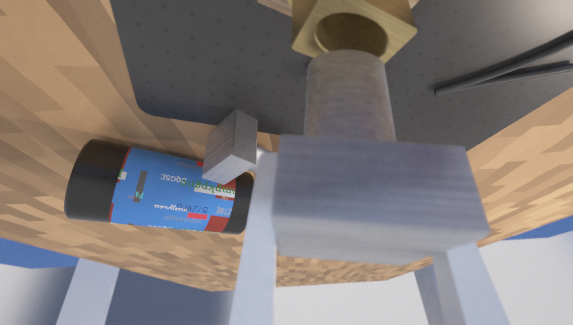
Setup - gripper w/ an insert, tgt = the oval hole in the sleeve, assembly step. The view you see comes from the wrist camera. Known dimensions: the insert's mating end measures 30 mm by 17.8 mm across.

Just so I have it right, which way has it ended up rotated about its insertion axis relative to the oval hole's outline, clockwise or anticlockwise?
Anticlockwise

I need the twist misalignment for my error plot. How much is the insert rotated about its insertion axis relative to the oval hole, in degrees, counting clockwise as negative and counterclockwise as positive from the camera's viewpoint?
25°

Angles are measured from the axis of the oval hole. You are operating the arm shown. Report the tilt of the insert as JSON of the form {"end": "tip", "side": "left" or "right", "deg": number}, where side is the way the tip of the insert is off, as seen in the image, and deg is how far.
{"end": "tip", "side": "right", "deg": 2}

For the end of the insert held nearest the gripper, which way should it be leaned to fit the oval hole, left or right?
right

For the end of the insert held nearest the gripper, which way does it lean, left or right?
left

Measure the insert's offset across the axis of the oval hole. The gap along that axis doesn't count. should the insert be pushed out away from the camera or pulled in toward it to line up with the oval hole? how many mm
pulled in toward the camera, 5.5 mm

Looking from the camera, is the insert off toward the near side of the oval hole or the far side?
Far side

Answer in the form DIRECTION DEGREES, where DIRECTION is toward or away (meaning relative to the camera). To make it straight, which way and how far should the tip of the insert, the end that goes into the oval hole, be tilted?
toward 6

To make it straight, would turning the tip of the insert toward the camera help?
Yes

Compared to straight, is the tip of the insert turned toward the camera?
No

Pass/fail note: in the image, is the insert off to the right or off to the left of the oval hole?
Off to the left

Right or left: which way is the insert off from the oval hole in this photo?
It's off to the left.
